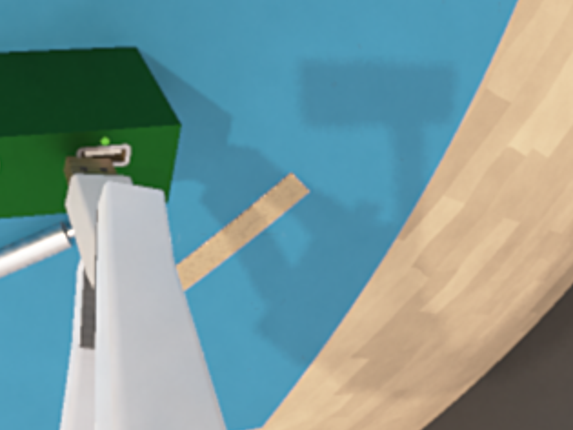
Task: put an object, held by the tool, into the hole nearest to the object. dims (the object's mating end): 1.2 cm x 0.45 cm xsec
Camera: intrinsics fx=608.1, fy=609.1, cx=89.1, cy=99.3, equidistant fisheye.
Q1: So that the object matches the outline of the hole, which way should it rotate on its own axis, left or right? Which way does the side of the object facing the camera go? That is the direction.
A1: left
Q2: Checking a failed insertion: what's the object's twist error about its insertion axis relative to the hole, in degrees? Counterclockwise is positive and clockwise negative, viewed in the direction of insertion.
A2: -9°
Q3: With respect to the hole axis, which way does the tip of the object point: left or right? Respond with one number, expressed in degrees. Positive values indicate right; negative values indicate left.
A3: -2
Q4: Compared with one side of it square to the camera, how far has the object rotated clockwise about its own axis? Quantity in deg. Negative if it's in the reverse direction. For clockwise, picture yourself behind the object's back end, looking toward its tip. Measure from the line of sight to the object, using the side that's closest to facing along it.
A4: 28
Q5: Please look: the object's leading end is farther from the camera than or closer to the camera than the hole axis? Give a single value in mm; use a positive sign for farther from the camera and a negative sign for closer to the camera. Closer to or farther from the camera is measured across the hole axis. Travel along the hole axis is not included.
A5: -1
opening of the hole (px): (103, 156)
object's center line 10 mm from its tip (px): (95, 186)
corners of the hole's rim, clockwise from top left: (81, 151), (126, 147), (125, 162), (80, 165)
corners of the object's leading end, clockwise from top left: (66, 156), (111, 158), (107, 172), (63, 170)
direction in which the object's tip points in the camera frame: [-0.21, -0.45, 0.87]
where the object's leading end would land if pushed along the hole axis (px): (85, 158)
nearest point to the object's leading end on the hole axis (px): (105, 162)
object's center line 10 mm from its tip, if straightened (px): (95, 189)
